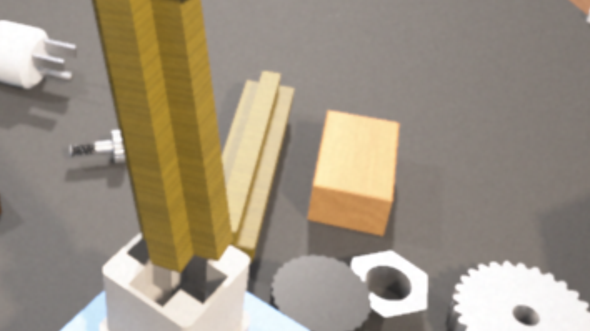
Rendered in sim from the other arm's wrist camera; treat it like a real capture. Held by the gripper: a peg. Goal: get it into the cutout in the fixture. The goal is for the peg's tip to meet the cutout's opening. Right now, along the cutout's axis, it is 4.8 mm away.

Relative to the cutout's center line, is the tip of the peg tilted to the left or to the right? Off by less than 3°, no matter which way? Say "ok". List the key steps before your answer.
Tip at x=187, y=241
50 mm back along its center line: x=157, y=73
If it were straight, that would be at x=191, y=86
The difference has a component of 34.6 px to the left
At about 4.59 px/mm, that's 34.6 / 4.59 = 7.5 mm
Its top leans asin(7.5 / 50) = 9° that way, so its tip points to the right
Answer: Right
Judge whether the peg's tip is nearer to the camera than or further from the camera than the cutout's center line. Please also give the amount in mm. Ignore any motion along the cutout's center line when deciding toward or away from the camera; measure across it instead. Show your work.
Tip at x=187, y=241, cutout at x=176, y=264
Gap along the axis ≈ 4.8 mm
Pushed straight in, it lands at x=186, y=253
Its miss has a component of 11.1 px further from the camera
Scale that way ≈ 3.06 px/mm
Offset = 11.1 / 3.06 = 3.6 mm
Answer: 3.6 mm further
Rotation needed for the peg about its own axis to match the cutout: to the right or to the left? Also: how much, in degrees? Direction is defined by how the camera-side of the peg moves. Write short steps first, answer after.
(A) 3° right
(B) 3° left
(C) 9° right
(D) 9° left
Across its tip, its midline runs from x=151, y=231 to x=224, y=252
Matched to the cutout, that would run from x=155, y=227 to x=221, y=256
So it's rolled about 9° to the right
Answer: D
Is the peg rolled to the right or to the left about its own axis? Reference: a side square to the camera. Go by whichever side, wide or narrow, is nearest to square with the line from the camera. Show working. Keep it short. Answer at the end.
Across its tip, its midline runs from x=151, y=231 to x=224, y=252
Square to the camera, that would run from x=146, y=247 to x=228, y=234
So it's rolled about 35° to the left
Answer: Left
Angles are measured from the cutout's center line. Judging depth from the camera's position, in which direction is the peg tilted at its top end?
Away from the camera's position
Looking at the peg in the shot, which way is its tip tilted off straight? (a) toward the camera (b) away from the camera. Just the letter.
a
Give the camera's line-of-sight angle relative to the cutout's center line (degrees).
39
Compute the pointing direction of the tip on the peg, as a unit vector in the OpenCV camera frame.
[0.17, 0.85, 0.51]
